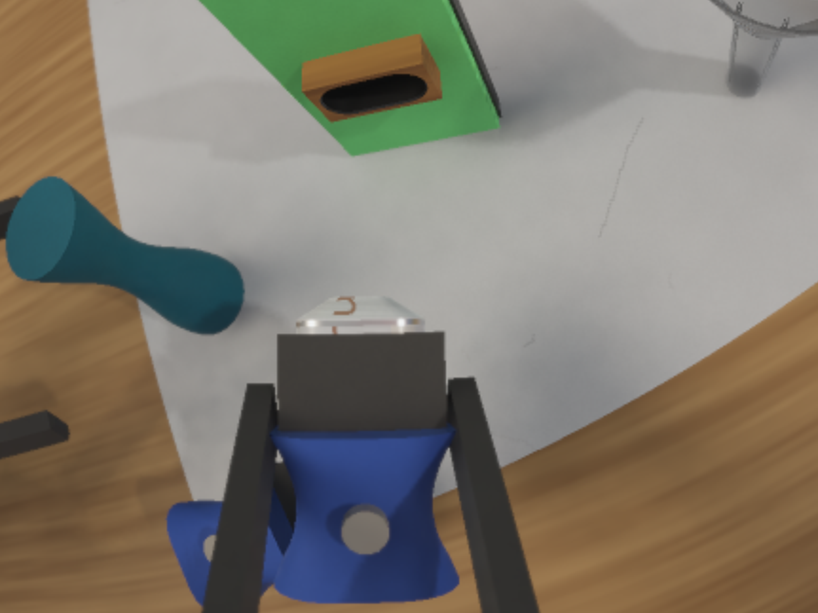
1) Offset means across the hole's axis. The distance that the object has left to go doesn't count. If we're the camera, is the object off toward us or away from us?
toward us

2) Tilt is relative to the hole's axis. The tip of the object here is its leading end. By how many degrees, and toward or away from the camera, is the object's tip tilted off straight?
8 degrees, toward the camera.

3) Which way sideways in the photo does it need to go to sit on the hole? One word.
right

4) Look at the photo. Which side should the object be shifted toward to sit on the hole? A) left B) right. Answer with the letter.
B
